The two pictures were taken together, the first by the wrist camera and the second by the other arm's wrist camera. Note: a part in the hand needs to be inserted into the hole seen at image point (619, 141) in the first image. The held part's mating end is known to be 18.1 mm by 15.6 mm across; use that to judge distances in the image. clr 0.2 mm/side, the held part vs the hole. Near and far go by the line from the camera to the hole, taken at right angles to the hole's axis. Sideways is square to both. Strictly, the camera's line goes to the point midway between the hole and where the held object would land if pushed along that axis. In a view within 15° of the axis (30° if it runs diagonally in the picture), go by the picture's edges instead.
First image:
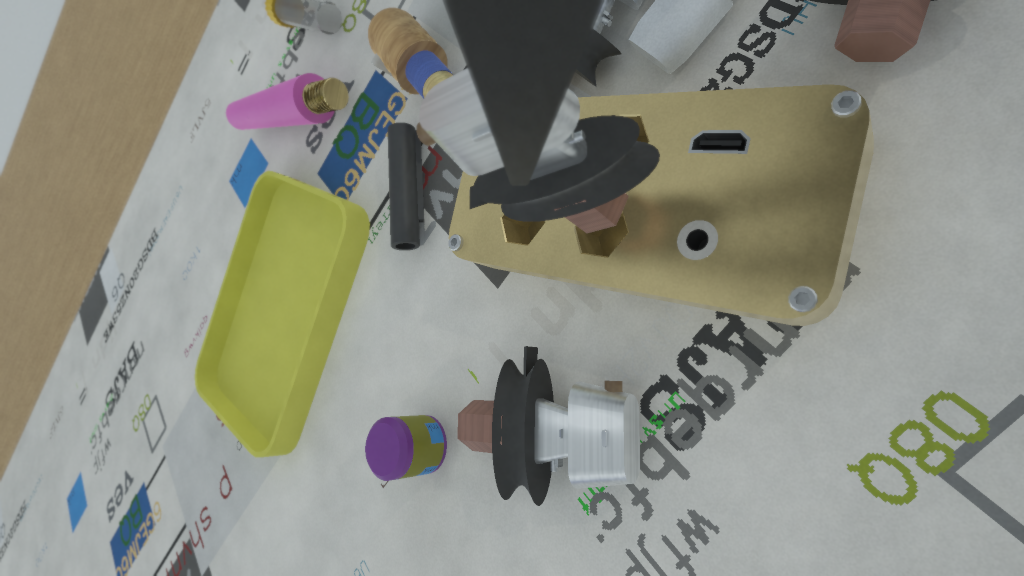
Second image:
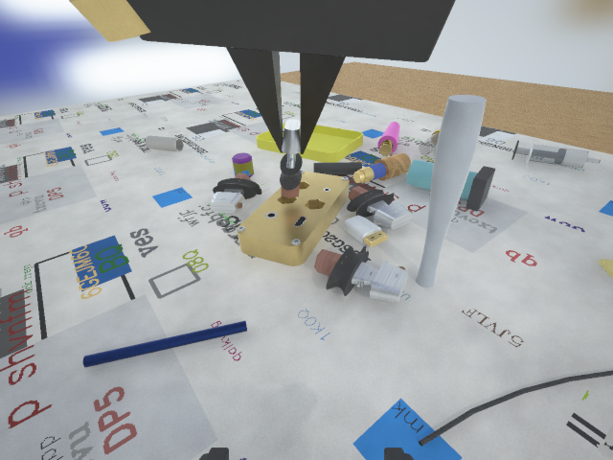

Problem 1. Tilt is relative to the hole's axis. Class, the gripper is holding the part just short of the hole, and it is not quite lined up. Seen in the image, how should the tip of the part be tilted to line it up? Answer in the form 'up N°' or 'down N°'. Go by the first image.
up 5°

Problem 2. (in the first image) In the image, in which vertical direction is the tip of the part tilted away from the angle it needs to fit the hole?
Down

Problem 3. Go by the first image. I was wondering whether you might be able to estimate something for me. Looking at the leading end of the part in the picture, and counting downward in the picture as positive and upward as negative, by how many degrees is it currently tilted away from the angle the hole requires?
+5°

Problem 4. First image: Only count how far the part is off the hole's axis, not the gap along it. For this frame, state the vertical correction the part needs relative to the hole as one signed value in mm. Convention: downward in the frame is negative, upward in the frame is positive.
+18.3 mm

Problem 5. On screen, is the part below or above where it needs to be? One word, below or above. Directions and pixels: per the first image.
below

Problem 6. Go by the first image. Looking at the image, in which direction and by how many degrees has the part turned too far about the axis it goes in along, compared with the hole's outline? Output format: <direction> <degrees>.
counterclockwise 21

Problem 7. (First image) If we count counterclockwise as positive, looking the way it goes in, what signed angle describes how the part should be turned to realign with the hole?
-21°
